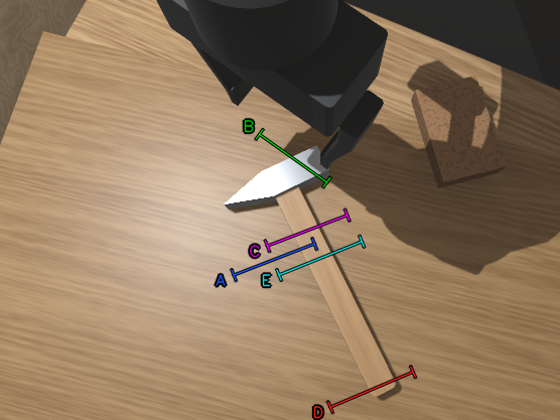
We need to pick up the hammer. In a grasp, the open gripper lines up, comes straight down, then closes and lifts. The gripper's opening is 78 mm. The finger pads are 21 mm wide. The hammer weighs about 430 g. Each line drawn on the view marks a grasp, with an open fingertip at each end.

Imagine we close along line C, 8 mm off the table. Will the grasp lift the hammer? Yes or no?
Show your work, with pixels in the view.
Open fingertips: (267, 245) and (347, 215)
Way in: clear.
The fingers overlap it by 11 mm from their tips.
Width at the pads: 24 mm
Once gripped, the pads press on it head-on.
Weight: about 430 g
Center of mass: (290, 191), 39 mm horizontally from the middle of where it's gripped
The pads can hold that.
Answer: Yes
